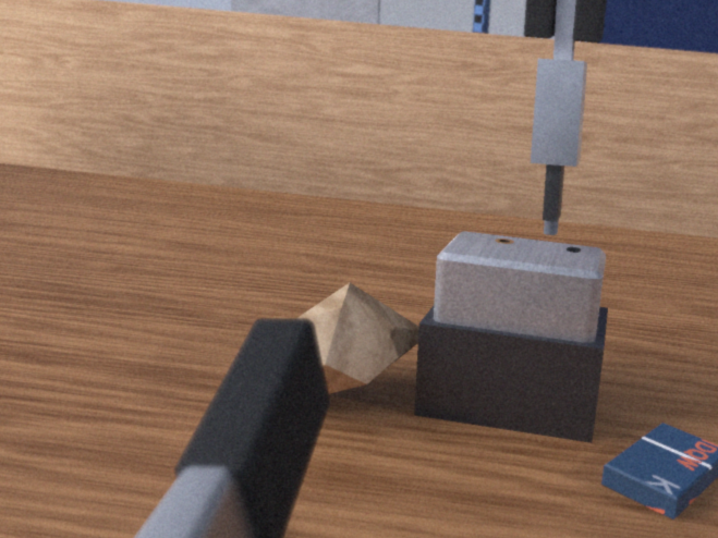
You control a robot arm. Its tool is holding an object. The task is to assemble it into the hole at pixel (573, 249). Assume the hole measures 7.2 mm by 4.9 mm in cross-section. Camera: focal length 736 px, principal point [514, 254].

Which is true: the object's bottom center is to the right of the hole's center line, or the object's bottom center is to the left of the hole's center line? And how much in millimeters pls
left, 8.5 mm

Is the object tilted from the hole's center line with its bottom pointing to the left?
no

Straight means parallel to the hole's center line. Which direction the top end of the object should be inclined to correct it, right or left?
It should be inclined to the right.

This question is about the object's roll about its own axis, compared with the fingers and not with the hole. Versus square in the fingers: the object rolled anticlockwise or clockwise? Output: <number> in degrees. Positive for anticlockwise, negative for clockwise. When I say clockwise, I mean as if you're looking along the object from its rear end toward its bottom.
-1

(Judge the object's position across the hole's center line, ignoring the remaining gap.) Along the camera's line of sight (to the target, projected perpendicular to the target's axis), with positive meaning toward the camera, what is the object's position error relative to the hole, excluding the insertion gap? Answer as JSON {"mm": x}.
{"mm": 3.7}

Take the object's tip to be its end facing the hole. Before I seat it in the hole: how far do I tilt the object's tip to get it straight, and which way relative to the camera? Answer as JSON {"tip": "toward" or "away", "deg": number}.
{"tip": "away", "deg": 3}
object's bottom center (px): [550, 233]
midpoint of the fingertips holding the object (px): [563, 38]
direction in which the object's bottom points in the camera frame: [-0.06, 0.97, 0.23]
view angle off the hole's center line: 75 degrees
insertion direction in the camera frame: [-0.08, 0.96, 0.28]
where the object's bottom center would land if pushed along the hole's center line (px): [548, 249]
